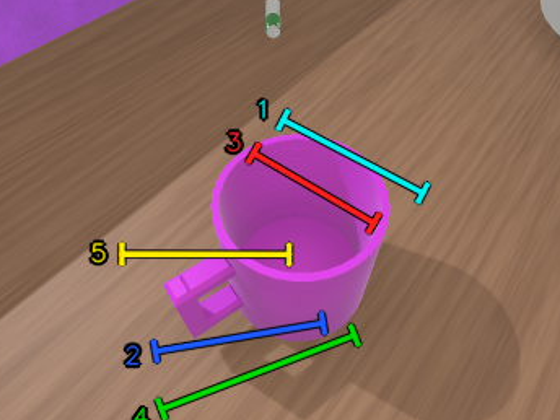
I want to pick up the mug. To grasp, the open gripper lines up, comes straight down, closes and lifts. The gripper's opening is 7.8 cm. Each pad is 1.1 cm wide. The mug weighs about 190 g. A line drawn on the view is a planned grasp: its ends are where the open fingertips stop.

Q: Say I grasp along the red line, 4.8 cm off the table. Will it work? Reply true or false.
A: false
